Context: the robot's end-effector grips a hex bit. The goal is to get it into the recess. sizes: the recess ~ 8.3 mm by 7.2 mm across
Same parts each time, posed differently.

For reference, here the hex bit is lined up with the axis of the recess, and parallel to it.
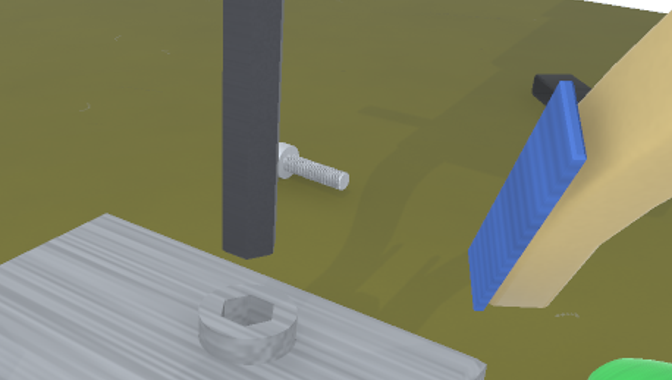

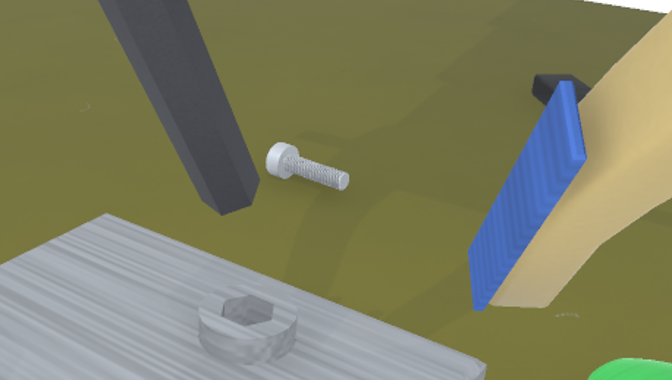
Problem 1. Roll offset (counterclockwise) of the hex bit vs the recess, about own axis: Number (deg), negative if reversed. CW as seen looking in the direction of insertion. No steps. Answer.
-14
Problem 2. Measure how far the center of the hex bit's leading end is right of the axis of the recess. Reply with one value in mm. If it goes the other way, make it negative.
-2.4
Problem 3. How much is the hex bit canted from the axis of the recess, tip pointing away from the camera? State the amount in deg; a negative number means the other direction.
+28
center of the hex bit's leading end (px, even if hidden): (231, 192)
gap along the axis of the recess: 20.0 mm

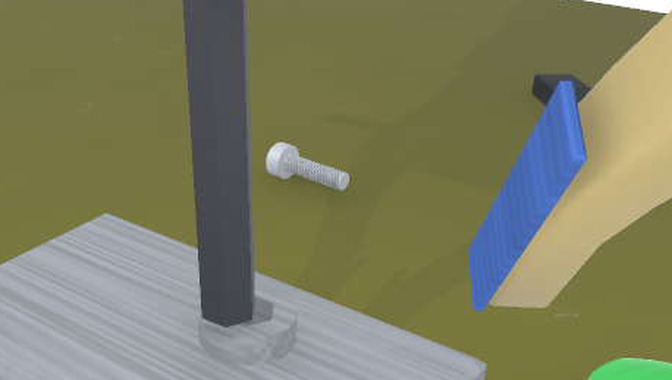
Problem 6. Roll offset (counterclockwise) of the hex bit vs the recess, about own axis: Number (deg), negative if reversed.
+1
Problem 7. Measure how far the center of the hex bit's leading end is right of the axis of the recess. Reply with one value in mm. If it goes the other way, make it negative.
-2.6
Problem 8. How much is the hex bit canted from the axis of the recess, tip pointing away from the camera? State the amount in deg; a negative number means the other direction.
-2
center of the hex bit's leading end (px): (228, 314)
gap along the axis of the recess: 1.8 mm

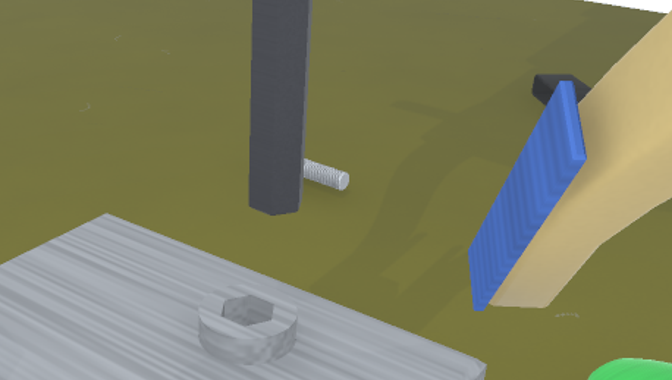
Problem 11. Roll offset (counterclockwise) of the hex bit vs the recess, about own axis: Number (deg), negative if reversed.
-4
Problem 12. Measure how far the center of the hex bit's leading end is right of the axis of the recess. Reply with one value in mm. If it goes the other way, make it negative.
+3.5
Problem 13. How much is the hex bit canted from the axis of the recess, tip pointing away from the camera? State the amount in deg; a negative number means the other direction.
0
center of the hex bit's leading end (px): (275, 205)
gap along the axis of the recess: 14.8 mm

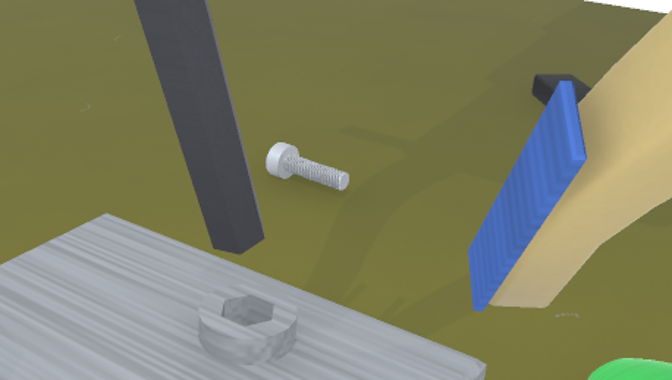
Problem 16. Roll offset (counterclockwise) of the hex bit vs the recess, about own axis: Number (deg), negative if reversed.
+10
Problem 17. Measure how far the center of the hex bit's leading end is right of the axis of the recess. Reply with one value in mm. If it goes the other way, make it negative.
-1.5
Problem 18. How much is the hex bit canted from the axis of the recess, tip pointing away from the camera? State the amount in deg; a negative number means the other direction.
+19
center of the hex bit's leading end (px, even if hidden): (238, 235)
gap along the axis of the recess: 13.0 mm

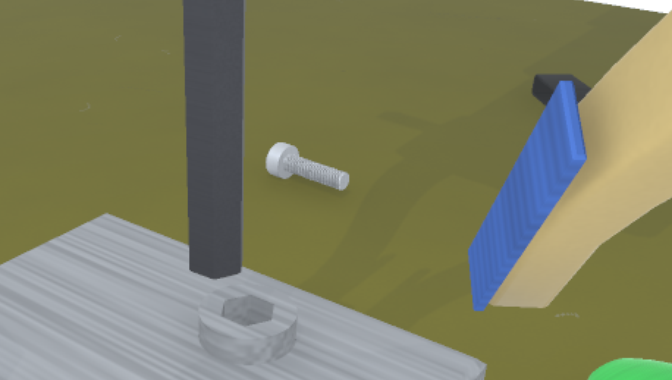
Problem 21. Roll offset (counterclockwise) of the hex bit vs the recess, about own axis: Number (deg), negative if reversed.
+3
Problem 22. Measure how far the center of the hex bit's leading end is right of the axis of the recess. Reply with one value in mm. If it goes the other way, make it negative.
-4.4
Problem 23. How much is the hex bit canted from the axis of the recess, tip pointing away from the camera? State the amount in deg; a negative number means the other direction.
0
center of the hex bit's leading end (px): (216, 266)
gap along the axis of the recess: 8.4 mm

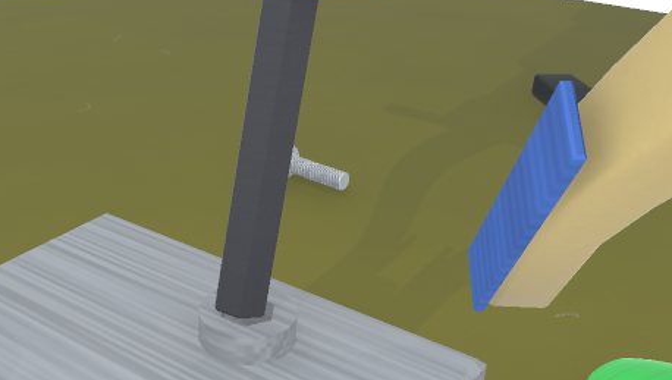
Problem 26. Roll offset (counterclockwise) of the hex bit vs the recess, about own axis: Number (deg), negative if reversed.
+6
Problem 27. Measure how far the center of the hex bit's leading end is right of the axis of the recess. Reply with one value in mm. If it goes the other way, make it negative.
-1.2
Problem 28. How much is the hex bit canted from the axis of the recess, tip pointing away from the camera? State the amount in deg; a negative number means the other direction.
-13
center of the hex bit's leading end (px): (239, 310)
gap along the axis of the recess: 0.9 mm
